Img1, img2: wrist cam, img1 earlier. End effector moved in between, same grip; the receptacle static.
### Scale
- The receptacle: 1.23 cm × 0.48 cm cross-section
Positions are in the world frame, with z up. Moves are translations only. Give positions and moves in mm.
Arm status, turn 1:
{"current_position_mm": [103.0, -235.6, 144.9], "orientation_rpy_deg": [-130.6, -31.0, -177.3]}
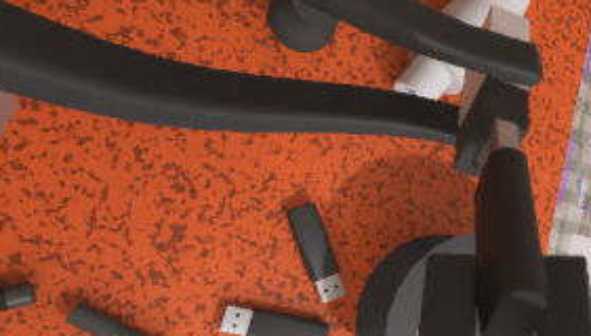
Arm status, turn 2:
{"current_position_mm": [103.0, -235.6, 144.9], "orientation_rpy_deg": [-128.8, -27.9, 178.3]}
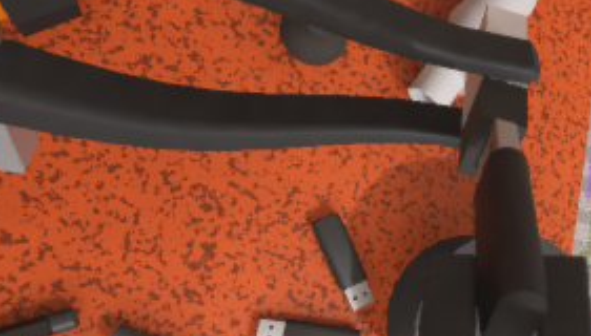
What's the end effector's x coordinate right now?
103.0
